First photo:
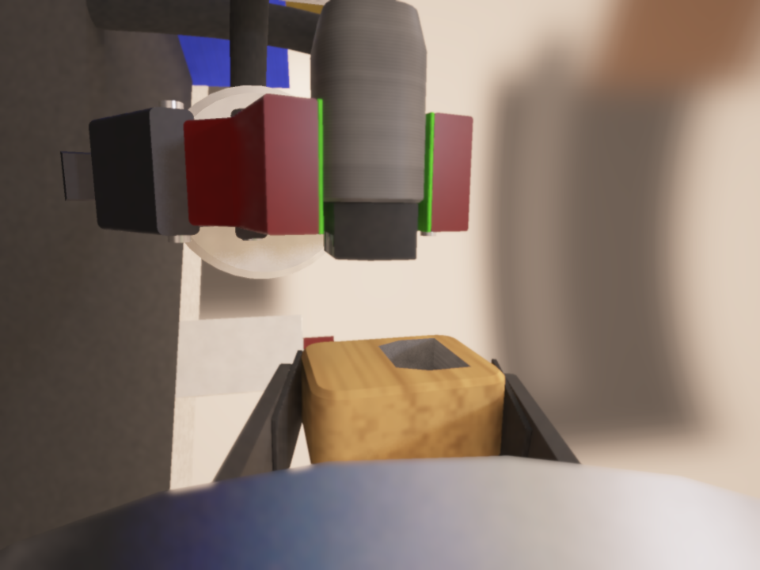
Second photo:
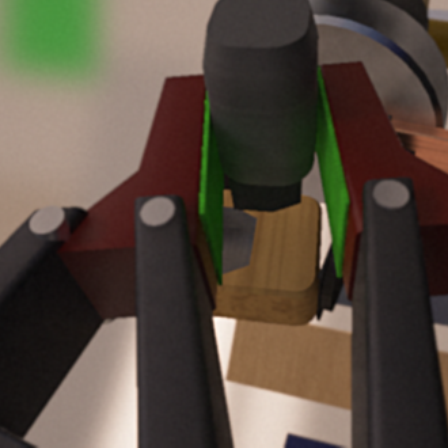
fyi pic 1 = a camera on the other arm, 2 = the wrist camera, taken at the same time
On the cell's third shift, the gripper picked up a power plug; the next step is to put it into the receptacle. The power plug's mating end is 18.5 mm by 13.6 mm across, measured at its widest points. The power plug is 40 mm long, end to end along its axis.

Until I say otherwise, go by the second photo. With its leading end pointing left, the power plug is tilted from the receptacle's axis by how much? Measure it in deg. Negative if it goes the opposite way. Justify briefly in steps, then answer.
Leading end at (271, 177)
30 mm back along its center line: (263, 67)
If it were straight, that would be at (263, 67)
The difference has a component of 0.0 px right
At about 5.73 px/mm, that's 0.0 / 5.73 = 0.0 mm
Its tail end leans asin(0.0 / 30) = 0° that way
Answer: 0
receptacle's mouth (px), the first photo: (419, 353)
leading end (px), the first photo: (365, 254)
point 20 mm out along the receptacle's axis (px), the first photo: (422, 257)
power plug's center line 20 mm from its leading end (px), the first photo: (365, 143)
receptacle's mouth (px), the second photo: (225, 238)
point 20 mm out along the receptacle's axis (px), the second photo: (214, 188)
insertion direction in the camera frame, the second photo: [0.07, 0.72, 0.70]
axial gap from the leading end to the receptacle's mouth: 21.1 mm
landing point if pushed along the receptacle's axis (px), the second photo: (276, 232)
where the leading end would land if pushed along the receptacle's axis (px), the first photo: (364, 363)
